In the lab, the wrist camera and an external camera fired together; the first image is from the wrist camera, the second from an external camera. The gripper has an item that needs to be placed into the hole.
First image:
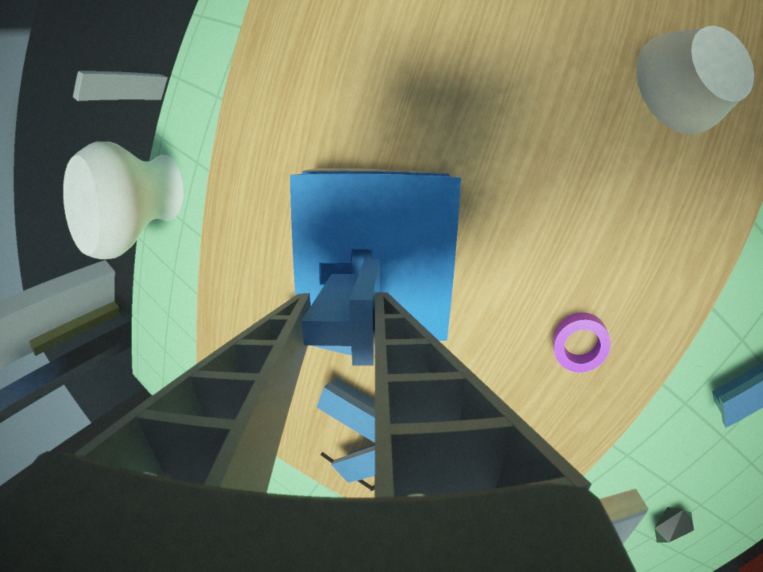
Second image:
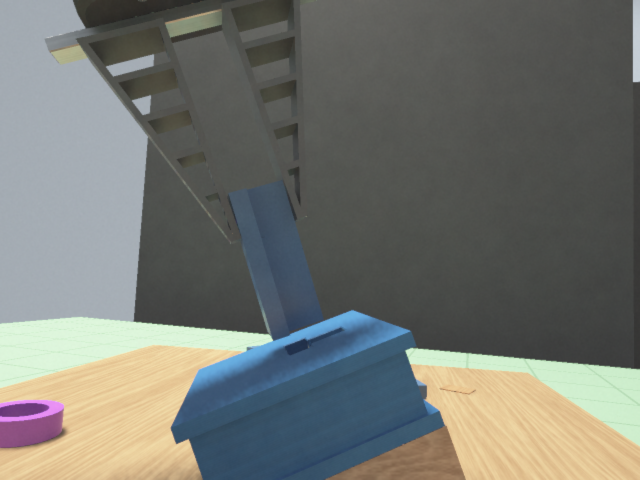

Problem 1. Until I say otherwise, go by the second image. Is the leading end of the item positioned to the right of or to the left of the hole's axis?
Left

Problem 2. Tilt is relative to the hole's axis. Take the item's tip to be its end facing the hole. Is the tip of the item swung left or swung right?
It's swung left.

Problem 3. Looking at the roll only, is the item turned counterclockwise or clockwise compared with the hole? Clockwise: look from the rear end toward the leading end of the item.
Counterclockwise

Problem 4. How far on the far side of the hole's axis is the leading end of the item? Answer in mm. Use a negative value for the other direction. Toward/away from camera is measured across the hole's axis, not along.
+1.1

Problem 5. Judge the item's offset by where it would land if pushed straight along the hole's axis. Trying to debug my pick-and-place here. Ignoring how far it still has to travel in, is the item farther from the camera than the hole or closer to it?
Farther

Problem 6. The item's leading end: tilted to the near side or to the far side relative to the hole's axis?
Far side

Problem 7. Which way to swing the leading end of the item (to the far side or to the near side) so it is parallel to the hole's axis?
Near side
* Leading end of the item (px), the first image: [355, 282]
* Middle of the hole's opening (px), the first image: [345, 274]
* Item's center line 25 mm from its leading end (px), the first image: [349, 299]
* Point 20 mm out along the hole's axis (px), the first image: [341, 288]
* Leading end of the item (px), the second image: [296, 326]
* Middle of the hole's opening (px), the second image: [315, 339]
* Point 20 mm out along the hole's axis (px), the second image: [299, 294]
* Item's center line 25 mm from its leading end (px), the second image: [279, 270]
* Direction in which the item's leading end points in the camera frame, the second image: [0.28, 0.96, 0.05]
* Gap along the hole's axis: 7.6 mm
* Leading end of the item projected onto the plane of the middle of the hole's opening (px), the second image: [302, 343]
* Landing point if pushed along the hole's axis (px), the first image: [356, 277]

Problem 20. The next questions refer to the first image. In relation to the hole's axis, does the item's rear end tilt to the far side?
No
